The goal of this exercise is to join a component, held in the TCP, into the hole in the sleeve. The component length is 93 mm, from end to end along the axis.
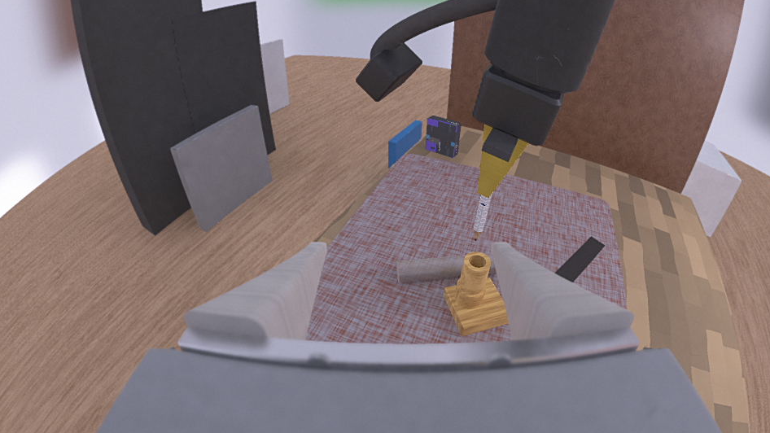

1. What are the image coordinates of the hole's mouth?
(477, 261)

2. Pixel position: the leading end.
(475, 240)

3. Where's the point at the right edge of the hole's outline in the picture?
(486, 263)

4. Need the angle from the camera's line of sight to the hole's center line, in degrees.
45.9

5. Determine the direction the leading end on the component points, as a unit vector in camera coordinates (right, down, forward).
[-0.04, 0.73, 0.68]

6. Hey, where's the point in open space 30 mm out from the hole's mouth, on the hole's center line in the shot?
(483, 235)

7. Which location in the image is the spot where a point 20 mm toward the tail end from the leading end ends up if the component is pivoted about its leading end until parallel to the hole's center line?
(479, 223)

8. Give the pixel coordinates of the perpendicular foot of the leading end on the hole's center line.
(479, 252)

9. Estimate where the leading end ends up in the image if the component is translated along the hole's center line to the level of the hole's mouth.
(473, 249)

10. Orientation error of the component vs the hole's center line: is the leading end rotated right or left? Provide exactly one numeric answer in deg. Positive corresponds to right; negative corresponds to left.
-1.4

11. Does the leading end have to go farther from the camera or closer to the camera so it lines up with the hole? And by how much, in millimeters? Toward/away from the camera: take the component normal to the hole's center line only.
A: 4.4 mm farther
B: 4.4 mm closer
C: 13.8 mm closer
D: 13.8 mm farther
C

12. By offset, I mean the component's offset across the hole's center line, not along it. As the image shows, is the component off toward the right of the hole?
No
